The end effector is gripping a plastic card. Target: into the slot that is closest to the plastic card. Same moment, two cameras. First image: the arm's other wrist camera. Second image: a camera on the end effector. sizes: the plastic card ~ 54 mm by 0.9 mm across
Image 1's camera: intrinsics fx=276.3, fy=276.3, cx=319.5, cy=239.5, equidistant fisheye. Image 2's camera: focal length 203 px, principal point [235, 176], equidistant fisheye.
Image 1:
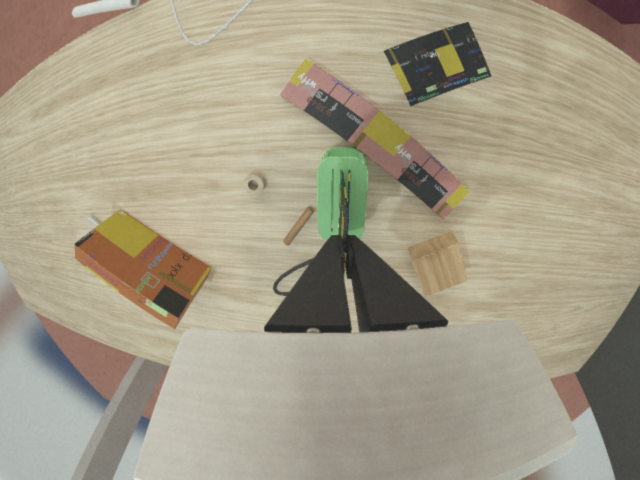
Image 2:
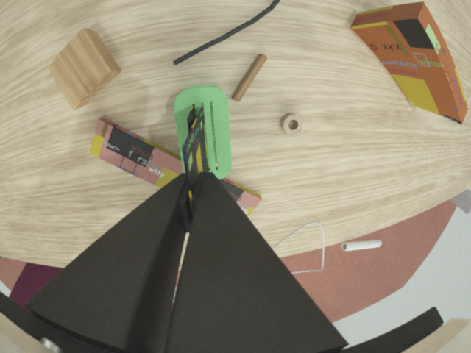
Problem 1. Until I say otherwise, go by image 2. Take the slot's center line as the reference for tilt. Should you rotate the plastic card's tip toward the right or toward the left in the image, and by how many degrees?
Toward the left, 4°
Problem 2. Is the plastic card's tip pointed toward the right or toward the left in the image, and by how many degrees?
Toward the right, 4°
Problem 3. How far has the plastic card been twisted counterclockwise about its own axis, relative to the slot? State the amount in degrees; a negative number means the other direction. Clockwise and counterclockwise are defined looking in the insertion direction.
-1
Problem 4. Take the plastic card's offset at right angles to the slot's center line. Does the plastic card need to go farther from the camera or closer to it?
Closer to the camera, by 1.6 mm.
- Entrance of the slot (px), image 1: [340, 202]
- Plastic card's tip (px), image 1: [340, 201]
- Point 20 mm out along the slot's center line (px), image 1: [339, 212]
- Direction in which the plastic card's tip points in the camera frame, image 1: [0.04, -0.51, 0.86]
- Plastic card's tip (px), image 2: [205, 141]
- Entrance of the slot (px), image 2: [205, 138]
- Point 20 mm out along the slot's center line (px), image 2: [205, 147]
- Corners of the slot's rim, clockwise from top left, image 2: [201, 103], [203, 103], [210, 169], [208, 170]
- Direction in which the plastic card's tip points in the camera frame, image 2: [-0.08, -0.48, 0.87]
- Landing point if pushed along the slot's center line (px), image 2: [205, 140]
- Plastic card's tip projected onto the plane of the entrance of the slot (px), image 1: [340, 200]
